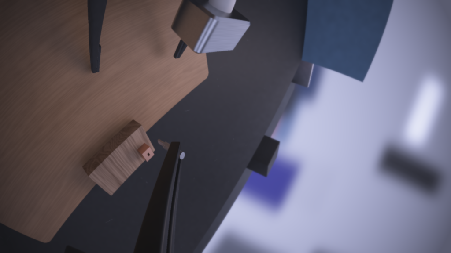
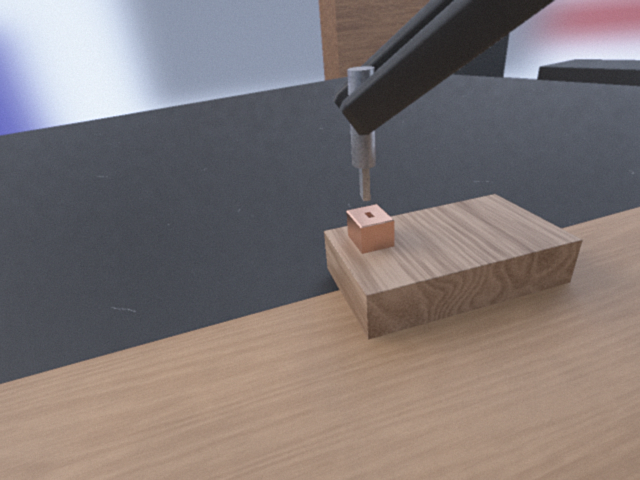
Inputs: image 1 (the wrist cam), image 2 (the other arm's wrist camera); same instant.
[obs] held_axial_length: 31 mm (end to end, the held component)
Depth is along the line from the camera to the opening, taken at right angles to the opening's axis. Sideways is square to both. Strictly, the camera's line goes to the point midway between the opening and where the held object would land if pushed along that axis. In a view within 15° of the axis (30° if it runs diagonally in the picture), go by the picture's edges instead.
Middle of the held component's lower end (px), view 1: (158, 141)
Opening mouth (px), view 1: (148, 154)
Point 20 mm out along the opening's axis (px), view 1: (160, 163)
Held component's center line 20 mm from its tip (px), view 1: (173, 150)
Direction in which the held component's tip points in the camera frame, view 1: [-0.84, -0.36, 0.40]
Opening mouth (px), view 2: (369, 214)
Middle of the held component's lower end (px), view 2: (365, 197)
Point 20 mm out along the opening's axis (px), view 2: (367, 157)
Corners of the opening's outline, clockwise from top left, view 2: (363, 212), (370, 211), (375, 216), (369, 218)
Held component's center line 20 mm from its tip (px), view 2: (362, 119)
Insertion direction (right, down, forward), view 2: [0.09, 0.87, 0.49]
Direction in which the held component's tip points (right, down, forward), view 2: [0.09, 0.87, 0.49]
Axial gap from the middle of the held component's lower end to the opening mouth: 17 mm
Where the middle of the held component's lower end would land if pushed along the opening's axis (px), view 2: (367, 254)
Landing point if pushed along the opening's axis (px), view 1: (147, 133)

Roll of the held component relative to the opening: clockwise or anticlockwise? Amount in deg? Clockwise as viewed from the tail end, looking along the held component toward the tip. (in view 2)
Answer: Hard to tell from this view: somewhere between 28.0° clockwise and 1.0° anticlockwise. I'd look again from closer, or from another side.

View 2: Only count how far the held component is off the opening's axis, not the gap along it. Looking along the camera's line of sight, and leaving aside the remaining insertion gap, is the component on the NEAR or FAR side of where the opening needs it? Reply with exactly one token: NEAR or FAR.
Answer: NEAR

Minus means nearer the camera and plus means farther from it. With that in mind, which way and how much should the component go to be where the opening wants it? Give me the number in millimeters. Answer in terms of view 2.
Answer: +25 mm

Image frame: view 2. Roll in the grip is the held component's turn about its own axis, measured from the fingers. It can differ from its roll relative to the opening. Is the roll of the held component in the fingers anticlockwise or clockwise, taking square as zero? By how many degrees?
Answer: Hard to tell from this view: probably between 23.0° clockwise and 7.0° anticlockwise. A closer look or another angle would help.

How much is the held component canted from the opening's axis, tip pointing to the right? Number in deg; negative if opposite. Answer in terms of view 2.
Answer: 0.0
